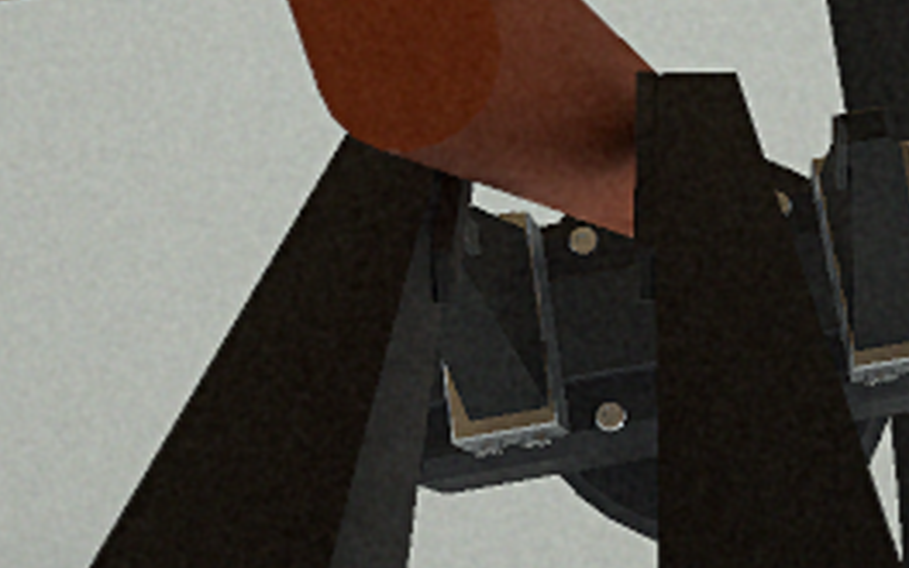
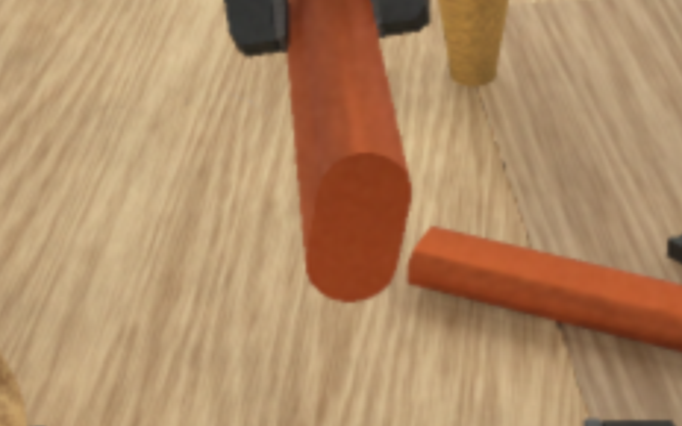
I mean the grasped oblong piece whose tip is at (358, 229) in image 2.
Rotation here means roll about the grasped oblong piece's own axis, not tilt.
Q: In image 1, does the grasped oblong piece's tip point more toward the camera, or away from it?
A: away

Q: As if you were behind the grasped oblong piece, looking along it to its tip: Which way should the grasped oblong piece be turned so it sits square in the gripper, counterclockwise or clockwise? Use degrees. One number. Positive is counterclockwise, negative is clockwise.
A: -21

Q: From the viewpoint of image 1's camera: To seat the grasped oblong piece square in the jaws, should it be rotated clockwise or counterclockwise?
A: clockwise
